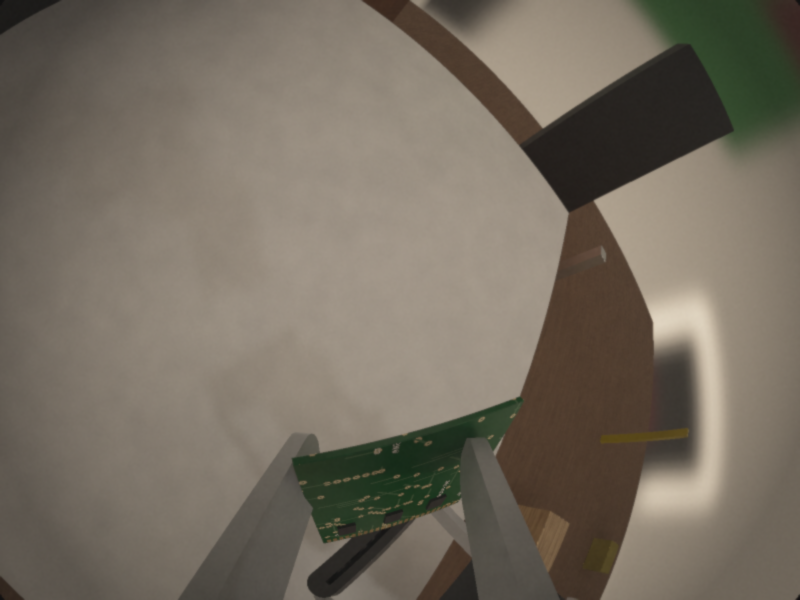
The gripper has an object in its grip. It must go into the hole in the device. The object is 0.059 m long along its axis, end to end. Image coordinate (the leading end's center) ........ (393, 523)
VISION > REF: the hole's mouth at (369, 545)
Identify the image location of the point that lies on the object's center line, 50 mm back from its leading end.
(417, 455)
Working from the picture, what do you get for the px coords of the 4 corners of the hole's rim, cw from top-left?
(325, 581), (406, 503), (410, 506), (329, 585)
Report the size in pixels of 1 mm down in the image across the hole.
2.2
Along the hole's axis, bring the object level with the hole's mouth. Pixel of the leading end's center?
(392, 534)
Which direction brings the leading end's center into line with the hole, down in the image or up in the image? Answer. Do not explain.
down
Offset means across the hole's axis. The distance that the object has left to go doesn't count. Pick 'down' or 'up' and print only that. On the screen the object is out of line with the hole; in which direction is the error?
up
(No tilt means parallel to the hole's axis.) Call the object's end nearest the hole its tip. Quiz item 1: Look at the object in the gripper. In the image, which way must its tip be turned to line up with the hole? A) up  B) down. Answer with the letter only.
A
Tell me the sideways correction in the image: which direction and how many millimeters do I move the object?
Left, 9 mm
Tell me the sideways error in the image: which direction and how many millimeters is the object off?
Right, 9 mm
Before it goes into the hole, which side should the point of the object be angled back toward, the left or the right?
It should be angled back toward the right.
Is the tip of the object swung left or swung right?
It's swung left.
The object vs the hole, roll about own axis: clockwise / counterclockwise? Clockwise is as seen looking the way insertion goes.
clockwise
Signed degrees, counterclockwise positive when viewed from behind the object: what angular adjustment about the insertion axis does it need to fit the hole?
+29
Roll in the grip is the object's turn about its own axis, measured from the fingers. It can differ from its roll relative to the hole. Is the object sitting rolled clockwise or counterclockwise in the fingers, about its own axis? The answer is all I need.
counterclockwise
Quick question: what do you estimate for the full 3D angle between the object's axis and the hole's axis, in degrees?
8°
